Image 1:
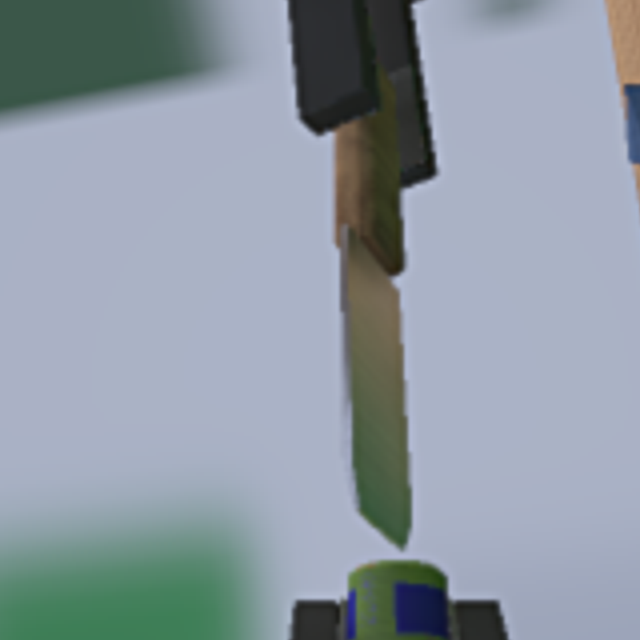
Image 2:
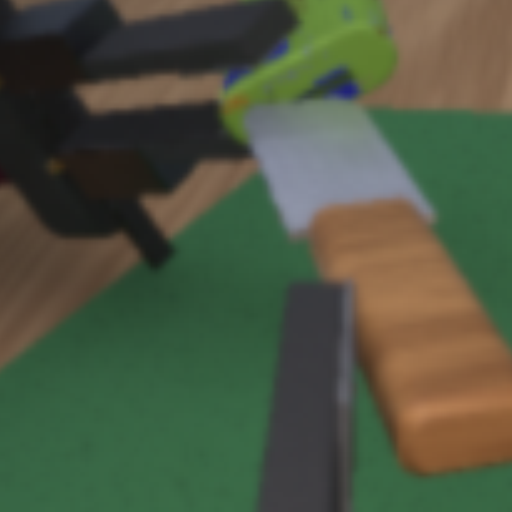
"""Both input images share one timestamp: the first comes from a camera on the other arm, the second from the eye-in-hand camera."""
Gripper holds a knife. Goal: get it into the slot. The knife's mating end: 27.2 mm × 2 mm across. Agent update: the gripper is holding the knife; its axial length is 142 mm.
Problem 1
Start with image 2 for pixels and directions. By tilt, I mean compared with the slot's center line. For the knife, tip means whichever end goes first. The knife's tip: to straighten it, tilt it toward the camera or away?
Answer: Toward, by 5°.
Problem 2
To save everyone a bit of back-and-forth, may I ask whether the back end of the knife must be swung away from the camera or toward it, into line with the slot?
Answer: Away
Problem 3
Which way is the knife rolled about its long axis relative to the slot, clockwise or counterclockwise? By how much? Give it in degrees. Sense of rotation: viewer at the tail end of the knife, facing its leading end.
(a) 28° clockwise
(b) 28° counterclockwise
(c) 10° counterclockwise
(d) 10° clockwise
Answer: a
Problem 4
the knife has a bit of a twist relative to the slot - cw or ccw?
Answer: cw
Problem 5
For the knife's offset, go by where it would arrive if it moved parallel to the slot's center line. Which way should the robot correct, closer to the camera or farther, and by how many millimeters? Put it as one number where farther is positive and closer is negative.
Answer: +4.7 mm
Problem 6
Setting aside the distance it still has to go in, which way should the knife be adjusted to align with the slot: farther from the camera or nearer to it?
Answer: Farther
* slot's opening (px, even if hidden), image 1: (406, 587)
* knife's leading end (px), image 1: (380, 531)
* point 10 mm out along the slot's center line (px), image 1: (405, 538)
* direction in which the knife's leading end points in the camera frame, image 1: [0.02, 0.82, -0.57]
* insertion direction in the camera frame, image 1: [0.00, 0.90, -0.43]
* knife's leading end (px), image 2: (296, 103)
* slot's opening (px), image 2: (302, 100)
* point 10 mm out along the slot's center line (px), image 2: (304, 118)
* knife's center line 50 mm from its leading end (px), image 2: (338, 181)
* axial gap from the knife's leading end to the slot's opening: 11.6 mm
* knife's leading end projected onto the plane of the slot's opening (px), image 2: (294, 83)
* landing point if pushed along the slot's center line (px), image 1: (381, 588)
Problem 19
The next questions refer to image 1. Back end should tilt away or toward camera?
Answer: toward
